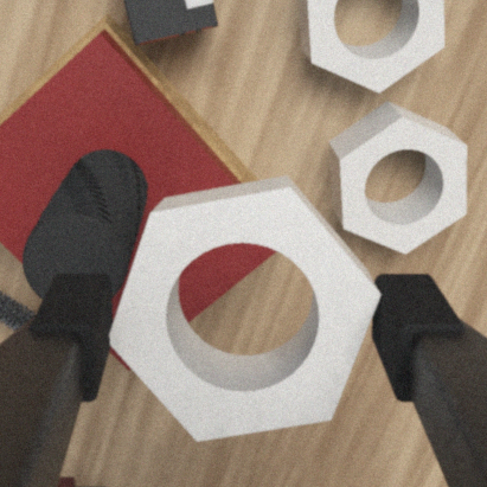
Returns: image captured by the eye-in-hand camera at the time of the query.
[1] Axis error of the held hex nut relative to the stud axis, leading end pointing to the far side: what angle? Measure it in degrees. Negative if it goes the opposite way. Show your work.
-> If it were straight, the held hex nut would be seen about 21° from end-on
It's seen about 13° from end-on
Its tail end leans 21 - 13 = 8° to the near side, so its leading end points to the far side
Answer: 8
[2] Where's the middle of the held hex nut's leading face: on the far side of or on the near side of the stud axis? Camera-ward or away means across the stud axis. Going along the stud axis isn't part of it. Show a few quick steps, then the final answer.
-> Leading end at (245, 290), stud at (74, 264)
Gap along the axis ≈ 35.1 mm
Pushed straight on, it lands at (240, 231)
Its miss has a component of 63.6 px to the near side
Scale that way ≈ 4.33 px/mm
Offset = 63.6 / 4.33 = 14.7 mm
Answer: near side
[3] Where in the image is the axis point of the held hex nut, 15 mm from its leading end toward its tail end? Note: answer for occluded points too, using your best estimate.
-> (243, 310)
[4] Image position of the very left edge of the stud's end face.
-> (25, 255)
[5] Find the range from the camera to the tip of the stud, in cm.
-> 20.5 cm
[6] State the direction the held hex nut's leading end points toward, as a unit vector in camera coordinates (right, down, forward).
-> [0.05, -0.19, 0.98]
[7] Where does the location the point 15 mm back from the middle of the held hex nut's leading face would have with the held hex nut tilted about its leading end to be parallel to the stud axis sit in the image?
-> (247, 323)
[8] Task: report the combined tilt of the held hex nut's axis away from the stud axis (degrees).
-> 9°
